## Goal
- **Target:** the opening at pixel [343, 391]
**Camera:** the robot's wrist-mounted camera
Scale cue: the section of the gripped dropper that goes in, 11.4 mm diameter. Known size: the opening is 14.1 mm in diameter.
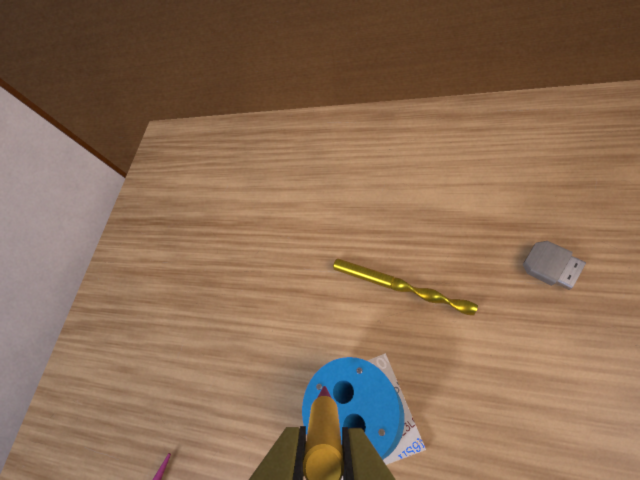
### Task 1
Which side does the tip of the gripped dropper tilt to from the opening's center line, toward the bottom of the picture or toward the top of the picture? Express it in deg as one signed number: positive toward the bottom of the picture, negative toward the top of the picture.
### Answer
-11
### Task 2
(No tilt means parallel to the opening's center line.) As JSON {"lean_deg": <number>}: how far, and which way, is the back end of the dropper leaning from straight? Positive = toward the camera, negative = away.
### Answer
{"lean_deg": 23}
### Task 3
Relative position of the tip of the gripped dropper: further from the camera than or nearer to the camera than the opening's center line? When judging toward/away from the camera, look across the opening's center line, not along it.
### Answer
further
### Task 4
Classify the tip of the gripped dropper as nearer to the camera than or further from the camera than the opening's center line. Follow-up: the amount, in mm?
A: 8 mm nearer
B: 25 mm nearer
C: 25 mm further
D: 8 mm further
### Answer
D
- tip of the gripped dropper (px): (324, 387)
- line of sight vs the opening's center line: 14°
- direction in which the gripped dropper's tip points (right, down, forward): [0.02, 0.20, 0.98]
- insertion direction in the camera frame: [0.28, 0.51, 0.81]
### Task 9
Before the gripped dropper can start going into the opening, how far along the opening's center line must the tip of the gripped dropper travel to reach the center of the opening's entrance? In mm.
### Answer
Hard to tell from nearly end-on: roughly 0 to 18 mm. A side view would help.
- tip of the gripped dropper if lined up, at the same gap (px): (337, 388)
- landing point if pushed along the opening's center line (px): (330, 391)
